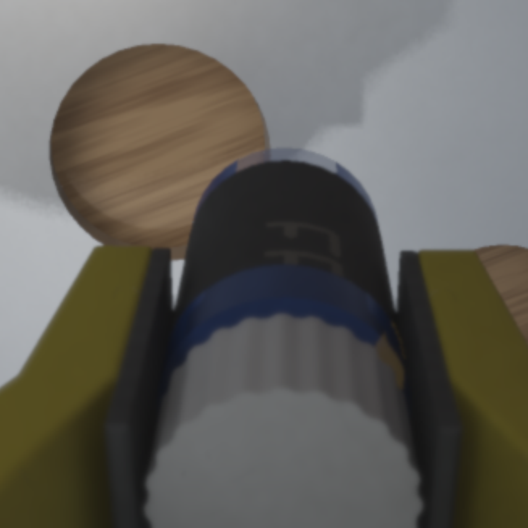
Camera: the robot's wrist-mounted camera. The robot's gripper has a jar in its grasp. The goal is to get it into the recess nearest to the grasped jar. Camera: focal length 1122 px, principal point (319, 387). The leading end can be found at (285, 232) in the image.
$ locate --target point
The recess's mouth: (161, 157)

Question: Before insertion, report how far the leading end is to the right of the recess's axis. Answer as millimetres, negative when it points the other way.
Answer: 12.7

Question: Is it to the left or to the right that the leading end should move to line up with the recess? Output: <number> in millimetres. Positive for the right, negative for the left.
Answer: -12.7

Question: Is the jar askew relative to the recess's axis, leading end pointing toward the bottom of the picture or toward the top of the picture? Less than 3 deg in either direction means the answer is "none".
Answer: Up

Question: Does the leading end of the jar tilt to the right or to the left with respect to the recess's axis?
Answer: Right

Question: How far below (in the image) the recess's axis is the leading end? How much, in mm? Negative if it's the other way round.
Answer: 1.3
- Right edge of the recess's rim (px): (270, 152)
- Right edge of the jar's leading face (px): (361, 233)
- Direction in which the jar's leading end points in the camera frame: [-0.02, -0.49, 0.87]
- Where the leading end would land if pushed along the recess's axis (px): (250, 162)
